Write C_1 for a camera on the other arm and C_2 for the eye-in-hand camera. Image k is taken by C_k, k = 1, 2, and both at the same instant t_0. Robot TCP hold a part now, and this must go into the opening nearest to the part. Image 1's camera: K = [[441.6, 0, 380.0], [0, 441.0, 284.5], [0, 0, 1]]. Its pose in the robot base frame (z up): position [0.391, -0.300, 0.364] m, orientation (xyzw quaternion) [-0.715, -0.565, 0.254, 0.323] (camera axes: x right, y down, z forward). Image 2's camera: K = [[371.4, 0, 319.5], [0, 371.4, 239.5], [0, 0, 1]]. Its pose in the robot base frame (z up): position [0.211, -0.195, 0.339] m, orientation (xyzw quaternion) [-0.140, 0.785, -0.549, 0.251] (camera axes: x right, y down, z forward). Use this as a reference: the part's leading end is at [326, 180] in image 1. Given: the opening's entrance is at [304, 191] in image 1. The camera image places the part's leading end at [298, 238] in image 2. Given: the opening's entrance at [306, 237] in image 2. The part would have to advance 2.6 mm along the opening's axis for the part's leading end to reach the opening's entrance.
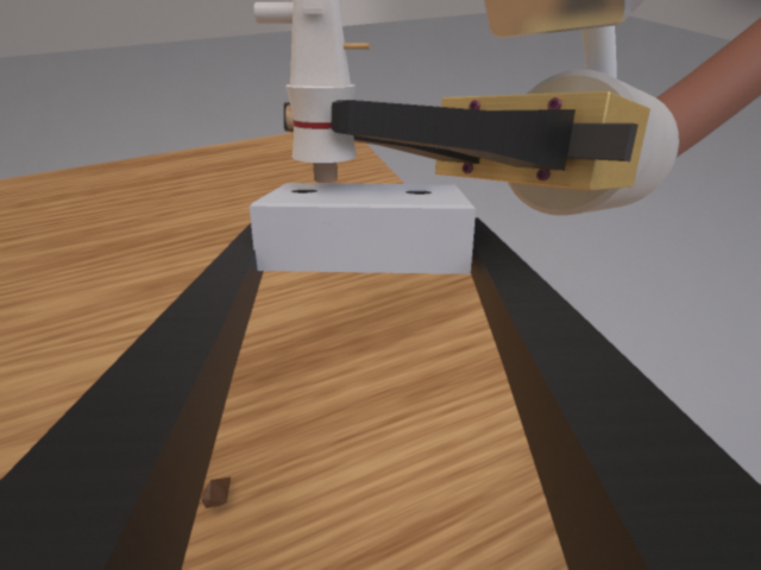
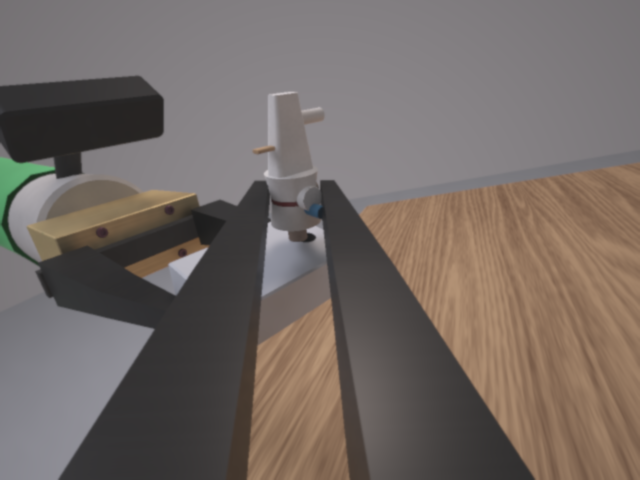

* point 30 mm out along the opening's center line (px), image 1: [297, 64]
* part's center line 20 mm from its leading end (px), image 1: [321, 98]
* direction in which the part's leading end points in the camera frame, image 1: [0.00, 0.88, 0.47]
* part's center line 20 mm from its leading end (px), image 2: [292, 180]
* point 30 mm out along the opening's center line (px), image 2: [306, 153]
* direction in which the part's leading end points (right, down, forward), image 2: [0.07, 0.90, 0.43]
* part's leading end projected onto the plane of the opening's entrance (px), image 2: [298, 245]
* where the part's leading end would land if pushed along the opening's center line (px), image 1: [326, 190]

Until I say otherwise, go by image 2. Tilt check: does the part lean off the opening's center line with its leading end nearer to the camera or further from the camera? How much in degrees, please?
5° nearer

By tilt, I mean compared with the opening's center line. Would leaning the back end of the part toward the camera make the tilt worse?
No

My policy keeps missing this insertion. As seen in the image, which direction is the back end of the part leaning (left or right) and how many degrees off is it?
Left, 5 degrees

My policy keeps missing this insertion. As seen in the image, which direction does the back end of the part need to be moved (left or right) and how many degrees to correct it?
Right, 5 degrees

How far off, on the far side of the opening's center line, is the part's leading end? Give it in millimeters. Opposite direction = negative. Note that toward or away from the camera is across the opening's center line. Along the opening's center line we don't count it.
-5

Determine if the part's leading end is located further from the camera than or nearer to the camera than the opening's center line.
nearer

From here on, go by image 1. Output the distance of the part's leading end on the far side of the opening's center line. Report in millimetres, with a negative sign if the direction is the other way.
1

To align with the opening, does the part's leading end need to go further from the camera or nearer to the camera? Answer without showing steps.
nearer

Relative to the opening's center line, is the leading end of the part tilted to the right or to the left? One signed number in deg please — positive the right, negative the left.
1
